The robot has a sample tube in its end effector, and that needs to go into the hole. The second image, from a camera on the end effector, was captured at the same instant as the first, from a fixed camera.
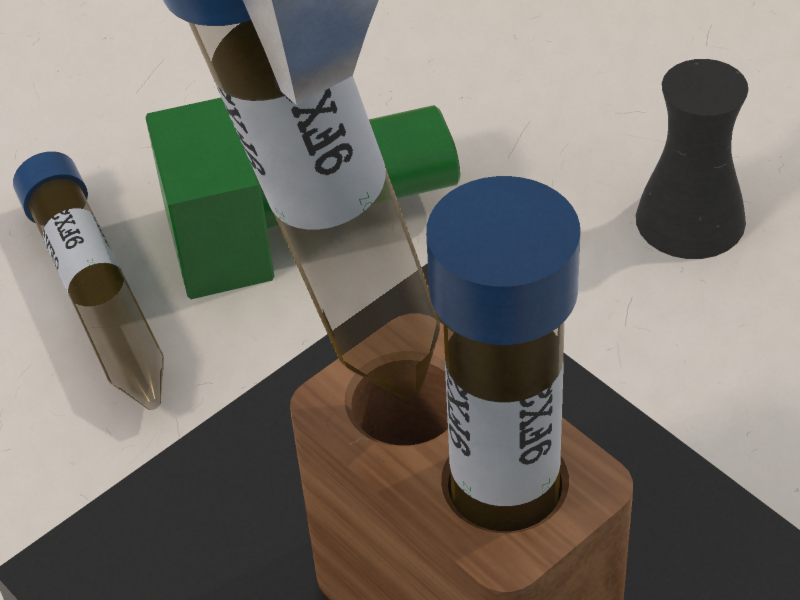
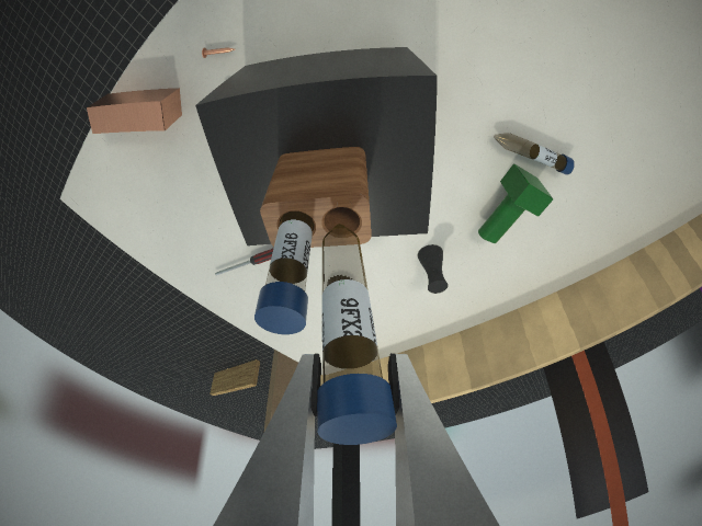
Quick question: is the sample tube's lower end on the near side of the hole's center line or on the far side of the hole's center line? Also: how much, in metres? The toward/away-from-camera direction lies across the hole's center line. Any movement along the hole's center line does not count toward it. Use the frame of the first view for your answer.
near side, 0.0010 m

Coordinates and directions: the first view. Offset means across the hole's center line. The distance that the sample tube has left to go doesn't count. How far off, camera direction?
1.0 mm too close to the camera.

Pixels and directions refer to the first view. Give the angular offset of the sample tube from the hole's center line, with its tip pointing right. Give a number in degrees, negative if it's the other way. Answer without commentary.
11

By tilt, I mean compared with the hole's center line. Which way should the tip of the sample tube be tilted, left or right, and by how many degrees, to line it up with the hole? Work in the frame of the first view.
Left, 11 degrees

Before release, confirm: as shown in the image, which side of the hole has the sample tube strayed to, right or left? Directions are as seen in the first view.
Right

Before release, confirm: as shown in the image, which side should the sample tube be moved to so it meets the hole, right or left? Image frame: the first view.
Left

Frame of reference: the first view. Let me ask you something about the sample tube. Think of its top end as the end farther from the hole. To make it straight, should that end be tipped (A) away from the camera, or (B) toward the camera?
A

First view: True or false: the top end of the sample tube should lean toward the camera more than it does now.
False

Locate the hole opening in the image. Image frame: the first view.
[405, 397]

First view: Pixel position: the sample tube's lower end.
[409, 388]

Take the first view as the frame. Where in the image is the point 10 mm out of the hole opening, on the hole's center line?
[403, 365]

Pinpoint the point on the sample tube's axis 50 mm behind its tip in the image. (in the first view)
[343, 224]

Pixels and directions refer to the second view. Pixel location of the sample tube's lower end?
[339, 227]

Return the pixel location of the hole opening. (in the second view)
[341, 223]

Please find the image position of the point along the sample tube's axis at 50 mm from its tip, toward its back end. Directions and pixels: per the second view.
[344, 281]

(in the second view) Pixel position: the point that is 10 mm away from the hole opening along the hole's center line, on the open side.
[341, 234]

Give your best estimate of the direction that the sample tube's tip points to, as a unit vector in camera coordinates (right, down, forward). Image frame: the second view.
[-0.07, -0.59, 0.80]

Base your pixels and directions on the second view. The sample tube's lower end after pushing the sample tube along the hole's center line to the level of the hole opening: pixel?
[339, 223]

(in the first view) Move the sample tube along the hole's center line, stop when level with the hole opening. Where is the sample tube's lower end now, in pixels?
[410, 401]

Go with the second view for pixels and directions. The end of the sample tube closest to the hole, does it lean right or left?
It leans left.
